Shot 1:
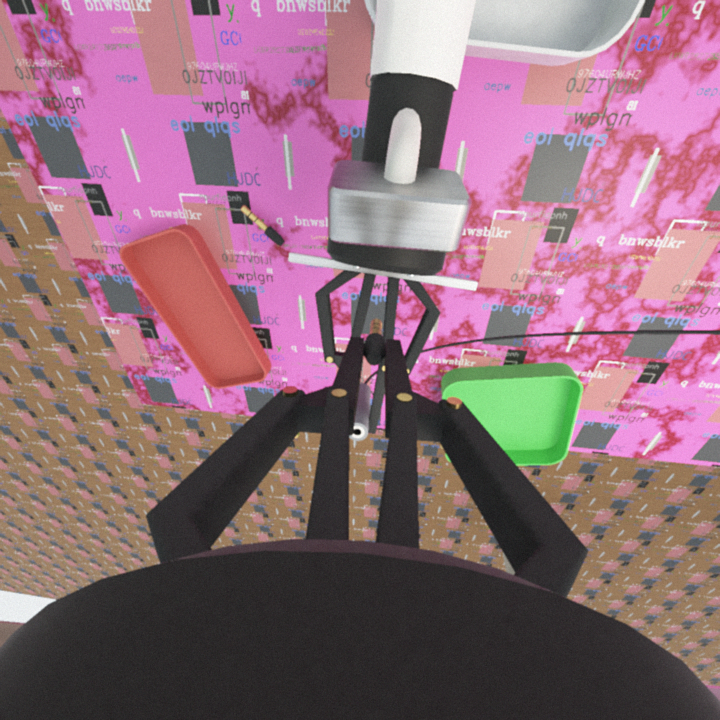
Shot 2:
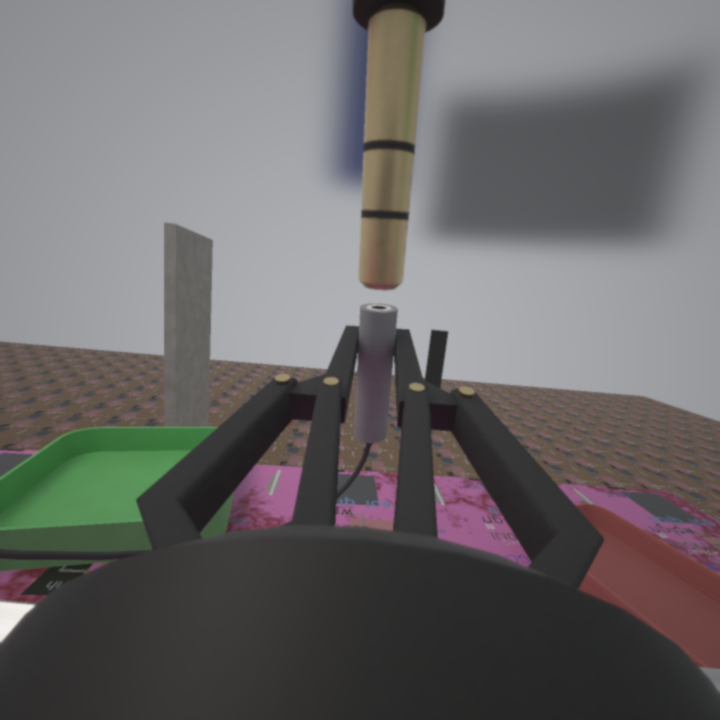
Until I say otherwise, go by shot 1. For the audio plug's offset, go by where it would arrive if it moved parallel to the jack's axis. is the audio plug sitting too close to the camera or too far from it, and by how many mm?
too close to the camera, 95.3 mm
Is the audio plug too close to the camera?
Yes.
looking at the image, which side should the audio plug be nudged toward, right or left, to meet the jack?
left
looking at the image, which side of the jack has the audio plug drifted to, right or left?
right
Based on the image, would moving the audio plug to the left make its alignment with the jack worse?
No
